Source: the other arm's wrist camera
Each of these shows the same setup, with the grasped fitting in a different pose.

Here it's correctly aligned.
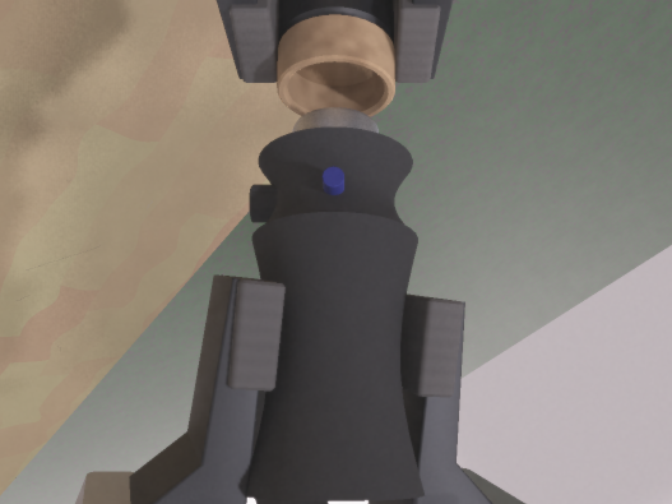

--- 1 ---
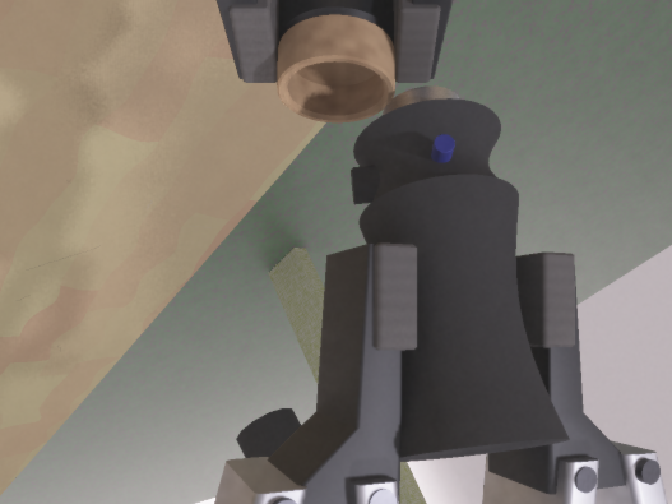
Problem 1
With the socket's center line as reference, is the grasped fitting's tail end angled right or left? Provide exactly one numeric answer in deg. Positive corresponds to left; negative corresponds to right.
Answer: -6.3

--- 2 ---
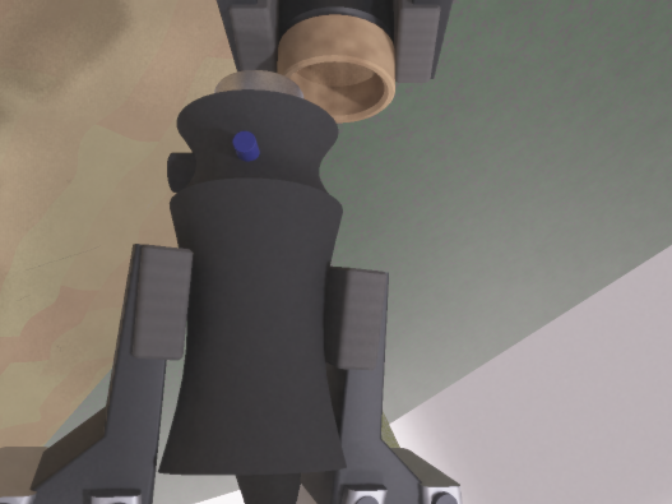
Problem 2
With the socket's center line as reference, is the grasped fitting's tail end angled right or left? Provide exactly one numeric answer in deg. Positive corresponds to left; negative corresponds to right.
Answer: -1.1
